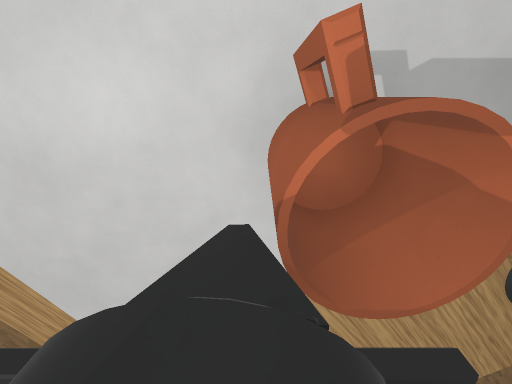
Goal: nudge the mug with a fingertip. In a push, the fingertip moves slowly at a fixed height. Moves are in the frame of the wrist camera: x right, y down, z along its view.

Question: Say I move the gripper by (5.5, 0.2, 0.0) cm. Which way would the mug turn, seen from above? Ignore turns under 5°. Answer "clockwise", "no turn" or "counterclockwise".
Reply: counterclockwise

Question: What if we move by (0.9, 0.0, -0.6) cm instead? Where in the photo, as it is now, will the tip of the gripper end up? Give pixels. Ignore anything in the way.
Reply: (259, 232)

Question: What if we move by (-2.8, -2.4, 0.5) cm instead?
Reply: (182, 179)
